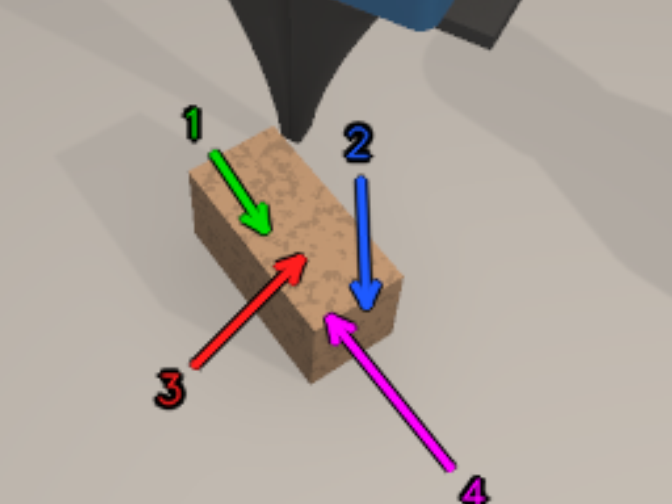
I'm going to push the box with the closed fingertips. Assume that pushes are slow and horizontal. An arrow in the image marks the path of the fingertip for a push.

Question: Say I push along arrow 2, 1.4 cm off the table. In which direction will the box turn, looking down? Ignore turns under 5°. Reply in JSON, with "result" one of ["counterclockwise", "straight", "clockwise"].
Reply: {"result": "clockwise"}
